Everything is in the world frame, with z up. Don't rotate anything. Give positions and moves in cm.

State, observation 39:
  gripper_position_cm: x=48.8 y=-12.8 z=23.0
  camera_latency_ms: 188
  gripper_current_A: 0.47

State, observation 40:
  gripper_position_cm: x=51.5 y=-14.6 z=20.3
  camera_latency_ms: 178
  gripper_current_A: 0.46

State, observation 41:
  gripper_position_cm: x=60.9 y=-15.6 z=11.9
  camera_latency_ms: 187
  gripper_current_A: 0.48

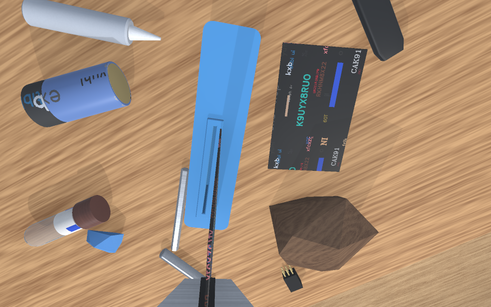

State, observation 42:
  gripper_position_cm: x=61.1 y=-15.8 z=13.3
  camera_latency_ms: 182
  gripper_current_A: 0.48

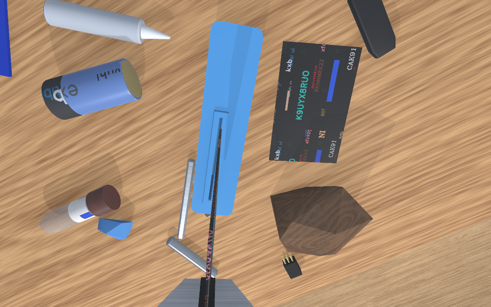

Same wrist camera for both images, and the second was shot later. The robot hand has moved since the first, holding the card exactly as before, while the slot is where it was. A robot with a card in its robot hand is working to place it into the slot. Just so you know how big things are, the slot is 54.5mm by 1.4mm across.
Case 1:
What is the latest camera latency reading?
182 ms
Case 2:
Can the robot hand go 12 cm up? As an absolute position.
x=61.1 y=-15.8 z=25.3
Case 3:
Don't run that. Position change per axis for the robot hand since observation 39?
x=12.3 y=-3.0 z=-9.7
